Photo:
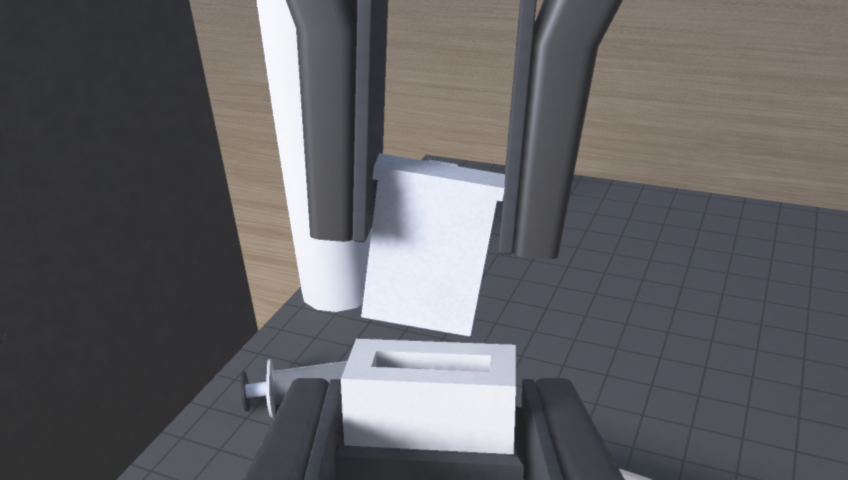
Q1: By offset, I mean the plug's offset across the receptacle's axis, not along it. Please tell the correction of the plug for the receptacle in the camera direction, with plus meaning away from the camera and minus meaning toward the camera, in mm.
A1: -8.0 mm
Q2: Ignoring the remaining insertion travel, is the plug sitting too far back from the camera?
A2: Yes.
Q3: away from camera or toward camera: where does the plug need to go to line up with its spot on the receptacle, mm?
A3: toward camera, 8.0 mm
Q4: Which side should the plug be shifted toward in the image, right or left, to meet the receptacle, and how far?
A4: Right, 2.1 mm
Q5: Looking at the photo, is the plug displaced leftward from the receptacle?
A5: Yes
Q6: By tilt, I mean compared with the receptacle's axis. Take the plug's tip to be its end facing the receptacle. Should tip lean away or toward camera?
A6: toward
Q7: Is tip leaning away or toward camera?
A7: away
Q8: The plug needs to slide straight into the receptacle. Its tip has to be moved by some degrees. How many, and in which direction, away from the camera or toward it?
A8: 7 degrees, toward the camera.
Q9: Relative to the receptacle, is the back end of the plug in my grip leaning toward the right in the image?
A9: Yes
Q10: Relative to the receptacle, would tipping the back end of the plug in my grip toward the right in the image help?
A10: No
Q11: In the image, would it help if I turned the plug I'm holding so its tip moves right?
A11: Yes
